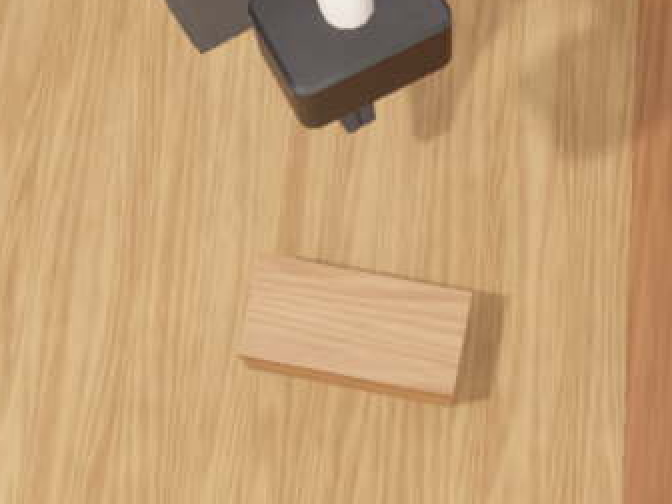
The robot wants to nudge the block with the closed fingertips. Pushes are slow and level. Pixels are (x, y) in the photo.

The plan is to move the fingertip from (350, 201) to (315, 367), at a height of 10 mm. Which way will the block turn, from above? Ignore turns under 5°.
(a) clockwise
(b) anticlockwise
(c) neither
b

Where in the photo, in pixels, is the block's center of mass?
(356, 332)

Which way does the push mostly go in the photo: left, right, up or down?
down
